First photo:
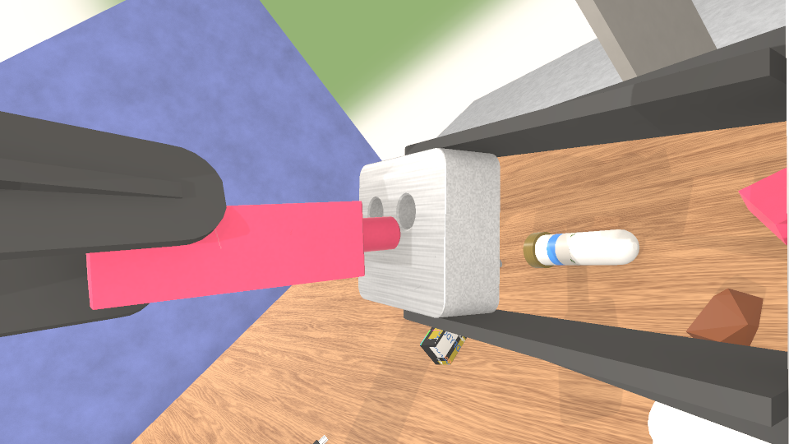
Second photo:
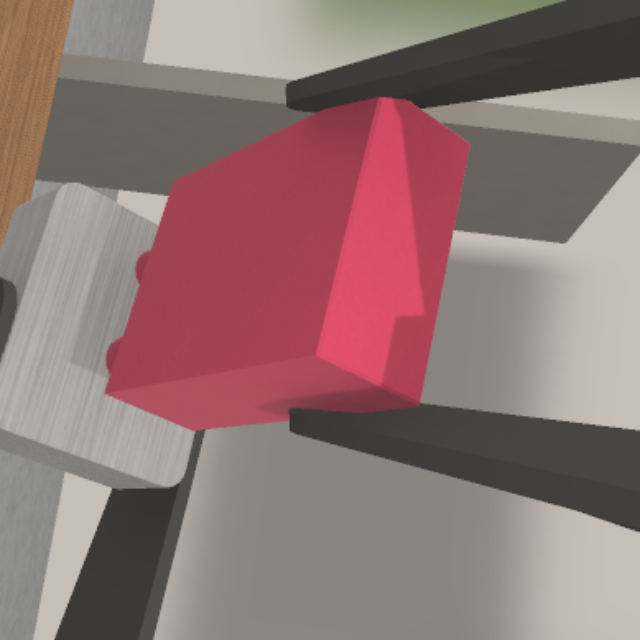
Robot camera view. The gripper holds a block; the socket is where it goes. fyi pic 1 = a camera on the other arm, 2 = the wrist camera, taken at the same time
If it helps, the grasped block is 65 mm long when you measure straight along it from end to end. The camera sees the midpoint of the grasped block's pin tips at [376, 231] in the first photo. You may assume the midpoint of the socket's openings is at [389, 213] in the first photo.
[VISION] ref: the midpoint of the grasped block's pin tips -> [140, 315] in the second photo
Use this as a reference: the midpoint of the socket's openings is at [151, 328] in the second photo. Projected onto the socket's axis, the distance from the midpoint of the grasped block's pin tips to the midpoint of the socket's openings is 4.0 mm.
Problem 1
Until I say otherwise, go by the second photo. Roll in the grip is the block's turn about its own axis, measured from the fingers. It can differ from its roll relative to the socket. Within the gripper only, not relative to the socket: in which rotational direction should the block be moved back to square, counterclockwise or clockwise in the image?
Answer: Counterclockwise
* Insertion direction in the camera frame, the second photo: [-0.66, 0.19, 0.73]
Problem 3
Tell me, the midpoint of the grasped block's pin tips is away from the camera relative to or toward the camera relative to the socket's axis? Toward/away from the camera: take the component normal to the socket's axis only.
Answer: Toward
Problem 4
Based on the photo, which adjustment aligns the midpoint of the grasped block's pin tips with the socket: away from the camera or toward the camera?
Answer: Away
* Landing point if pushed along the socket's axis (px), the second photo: [127, 319]
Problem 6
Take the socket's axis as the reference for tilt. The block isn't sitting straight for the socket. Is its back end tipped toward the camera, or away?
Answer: Toward
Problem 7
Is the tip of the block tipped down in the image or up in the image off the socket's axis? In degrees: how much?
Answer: Down, 1°
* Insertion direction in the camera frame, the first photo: [0.87, 0.02, 0.50]
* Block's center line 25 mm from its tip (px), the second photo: [220, 292]
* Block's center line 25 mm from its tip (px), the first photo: [284, 238]
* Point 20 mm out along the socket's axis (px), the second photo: [220, 311]
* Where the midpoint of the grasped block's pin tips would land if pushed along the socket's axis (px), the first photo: [389, 231]
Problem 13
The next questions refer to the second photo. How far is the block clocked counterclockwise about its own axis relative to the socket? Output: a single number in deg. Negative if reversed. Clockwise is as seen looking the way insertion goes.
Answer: -2
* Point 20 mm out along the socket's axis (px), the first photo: [319, 210]
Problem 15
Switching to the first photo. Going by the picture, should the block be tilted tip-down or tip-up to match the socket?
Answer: tip-down
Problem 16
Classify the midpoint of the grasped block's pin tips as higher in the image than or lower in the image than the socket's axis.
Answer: Lower
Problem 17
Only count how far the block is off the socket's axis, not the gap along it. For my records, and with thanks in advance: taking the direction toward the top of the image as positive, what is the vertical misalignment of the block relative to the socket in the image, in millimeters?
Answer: -5 mm
